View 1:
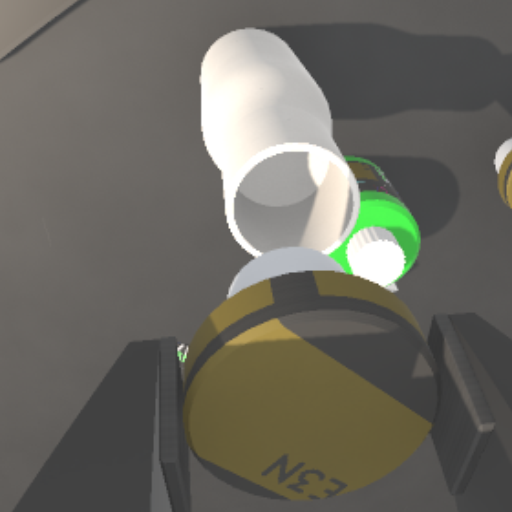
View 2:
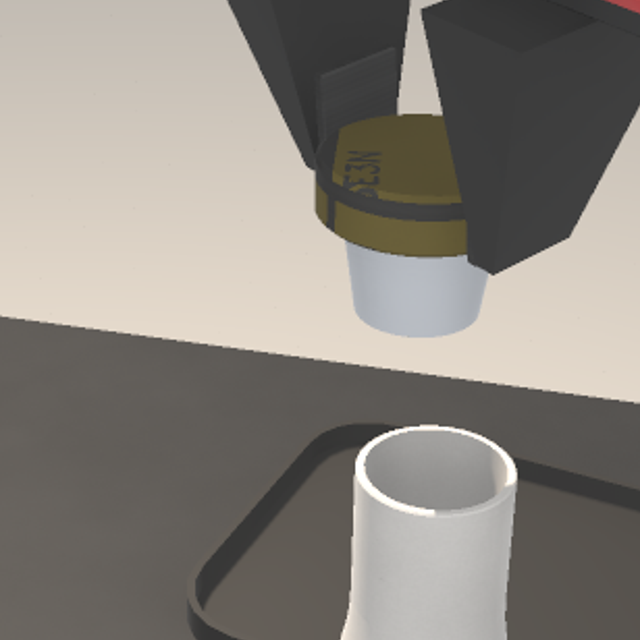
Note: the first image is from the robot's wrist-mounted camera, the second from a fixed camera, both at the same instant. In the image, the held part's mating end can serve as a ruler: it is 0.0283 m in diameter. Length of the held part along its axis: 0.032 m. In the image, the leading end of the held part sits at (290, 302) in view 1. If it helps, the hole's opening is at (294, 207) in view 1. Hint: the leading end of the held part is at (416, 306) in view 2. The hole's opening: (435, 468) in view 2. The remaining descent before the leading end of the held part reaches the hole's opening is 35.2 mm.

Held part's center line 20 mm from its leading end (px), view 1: (305, 371)
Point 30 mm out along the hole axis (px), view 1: (314, 274)
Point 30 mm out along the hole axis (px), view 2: (444, 337)
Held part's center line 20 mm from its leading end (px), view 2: (421, 211)
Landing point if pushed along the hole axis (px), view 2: (408, 460)
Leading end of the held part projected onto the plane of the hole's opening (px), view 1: (271, 218)
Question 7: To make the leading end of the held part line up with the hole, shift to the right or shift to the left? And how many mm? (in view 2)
5.6 mm right
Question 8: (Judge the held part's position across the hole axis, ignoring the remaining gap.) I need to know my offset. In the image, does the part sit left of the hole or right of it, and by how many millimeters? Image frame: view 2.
Left of it, 5.6 mm
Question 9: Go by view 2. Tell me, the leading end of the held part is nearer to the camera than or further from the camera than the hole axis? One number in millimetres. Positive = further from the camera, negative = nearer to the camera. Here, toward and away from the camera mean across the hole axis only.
2.3
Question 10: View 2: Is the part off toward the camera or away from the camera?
away from the camera
